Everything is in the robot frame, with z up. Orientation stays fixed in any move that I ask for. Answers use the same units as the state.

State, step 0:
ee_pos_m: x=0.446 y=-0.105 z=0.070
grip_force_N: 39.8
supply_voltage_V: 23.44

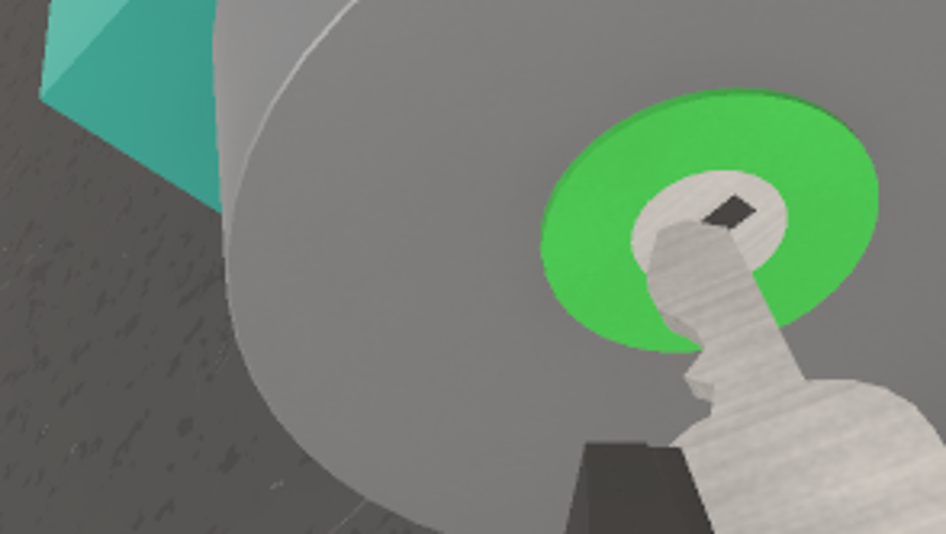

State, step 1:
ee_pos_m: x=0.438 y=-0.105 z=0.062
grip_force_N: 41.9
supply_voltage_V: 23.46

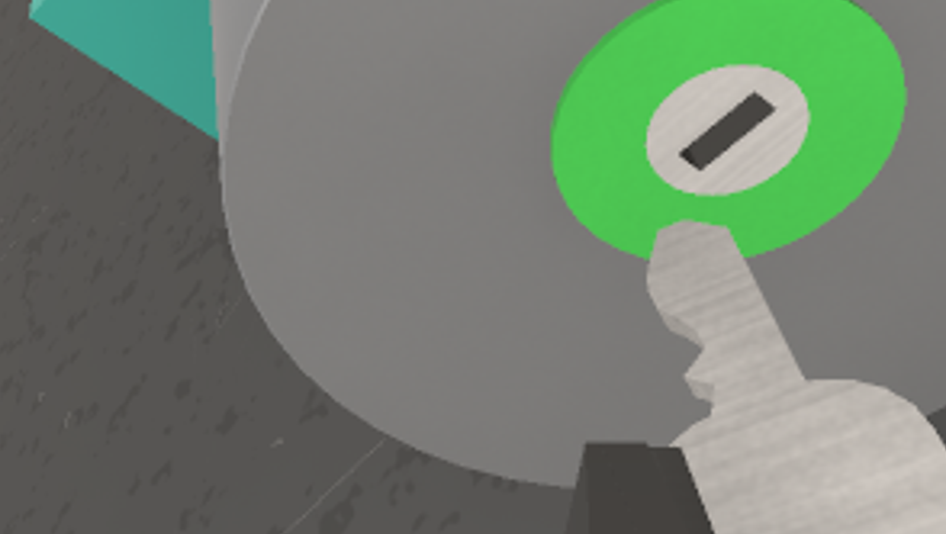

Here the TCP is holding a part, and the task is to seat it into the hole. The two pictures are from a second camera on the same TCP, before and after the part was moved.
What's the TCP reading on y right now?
-0.105 m
